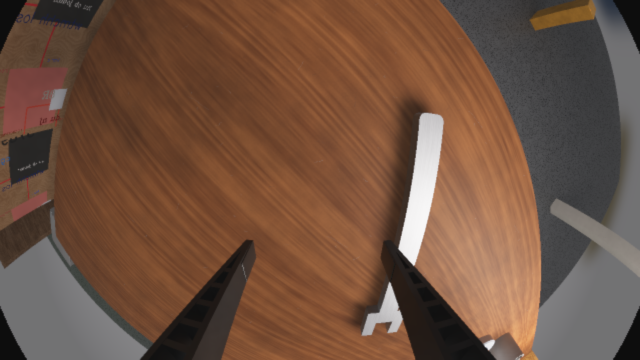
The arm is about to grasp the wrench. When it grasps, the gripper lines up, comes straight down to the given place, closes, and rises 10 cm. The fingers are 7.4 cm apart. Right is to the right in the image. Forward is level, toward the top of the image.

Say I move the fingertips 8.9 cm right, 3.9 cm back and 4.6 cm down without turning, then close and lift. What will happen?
It's held firmly, and lifts cleanly.
